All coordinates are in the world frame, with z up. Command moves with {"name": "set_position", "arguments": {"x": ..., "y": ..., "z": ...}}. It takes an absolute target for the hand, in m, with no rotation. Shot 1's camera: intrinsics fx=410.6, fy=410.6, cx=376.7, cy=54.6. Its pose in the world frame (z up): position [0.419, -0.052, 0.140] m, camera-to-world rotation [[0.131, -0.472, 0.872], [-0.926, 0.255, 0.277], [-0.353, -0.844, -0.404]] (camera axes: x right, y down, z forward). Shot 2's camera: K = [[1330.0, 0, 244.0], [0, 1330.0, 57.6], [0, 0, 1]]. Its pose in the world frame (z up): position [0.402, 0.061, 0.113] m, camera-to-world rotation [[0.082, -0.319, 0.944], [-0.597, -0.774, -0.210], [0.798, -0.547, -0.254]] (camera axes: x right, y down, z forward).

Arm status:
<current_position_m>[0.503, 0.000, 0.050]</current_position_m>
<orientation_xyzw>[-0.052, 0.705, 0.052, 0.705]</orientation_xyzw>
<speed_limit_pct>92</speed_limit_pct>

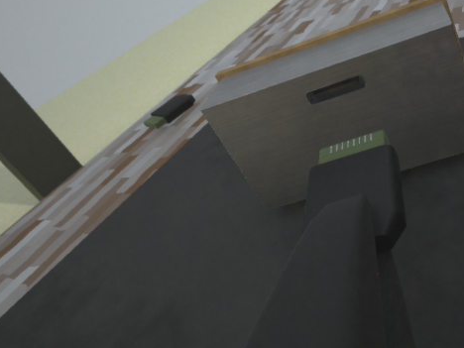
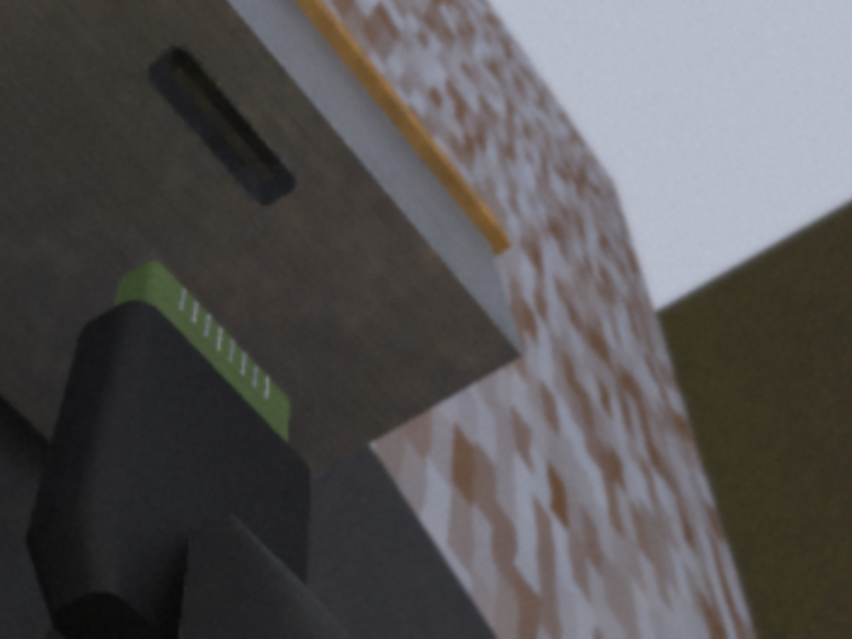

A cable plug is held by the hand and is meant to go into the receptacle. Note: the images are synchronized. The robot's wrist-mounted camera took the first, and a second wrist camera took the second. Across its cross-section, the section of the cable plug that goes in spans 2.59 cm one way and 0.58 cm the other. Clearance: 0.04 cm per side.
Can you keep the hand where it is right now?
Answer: {"name": "set_position", "arguments": {"x": 0.503, "y": 0.000, "z": 0.050}}

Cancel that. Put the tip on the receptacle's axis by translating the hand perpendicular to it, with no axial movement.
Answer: {"name": "set_position", "arguments": {"x": 0.502, "y": 0.007, "z": 0.057}}
